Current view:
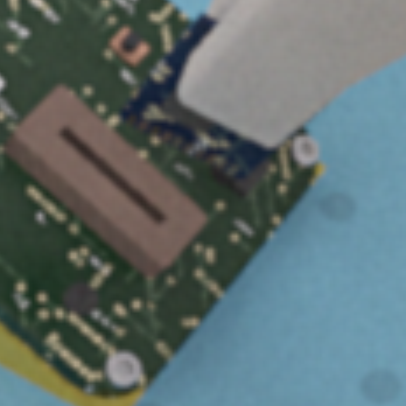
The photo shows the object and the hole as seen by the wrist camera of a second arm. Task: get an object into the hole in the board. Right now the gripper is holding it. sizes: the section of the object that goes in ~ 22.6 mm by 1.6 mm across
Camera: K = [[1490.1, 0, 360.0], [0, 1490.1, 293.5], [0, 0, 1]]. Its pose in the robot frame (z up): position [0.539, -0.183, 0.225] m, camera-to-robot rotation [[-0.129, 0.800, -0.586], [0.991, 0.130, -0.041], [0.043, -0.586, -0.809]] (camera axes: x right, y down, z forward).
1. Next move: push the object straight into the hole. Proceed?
Not yet. Turn the object 19° clockwise, as seen from its back end. Move the object 4.2 mm left and 2.6 mm up in the image. Then slide it straight in.
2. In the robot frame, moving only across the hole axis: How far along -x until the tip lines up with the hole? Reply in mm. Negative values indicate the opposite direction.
1.4
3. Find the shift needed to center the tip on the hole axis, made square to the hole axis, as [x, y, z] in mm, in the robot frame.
[-1.4, -4.0, 2.4]
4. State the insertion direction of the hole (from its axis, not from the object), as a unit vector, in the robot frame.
[-0.19, -0.45, -0.87]
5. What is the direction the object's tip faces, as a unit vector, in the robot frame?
[-0.23, -0.44, -0.87]
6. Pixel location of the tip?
(181, 146)
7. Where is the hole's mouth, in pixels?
(113, 176)
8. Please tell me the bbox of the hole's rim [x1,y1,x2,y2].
[57, 125, 167, 226]
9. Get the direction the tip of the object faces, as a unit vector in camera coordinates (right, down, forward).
[-0.44, 0.27, 0.86]
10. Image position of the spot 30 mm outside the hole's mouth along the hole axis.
(175, 106)
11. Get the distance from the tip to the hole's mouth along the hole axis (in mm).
22.0 mm
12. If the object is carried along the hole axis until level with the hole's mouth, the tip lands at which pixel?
(135, 194)
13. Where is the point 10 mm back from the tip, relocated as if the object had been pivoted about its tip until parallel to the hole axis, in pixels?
(204, 122)
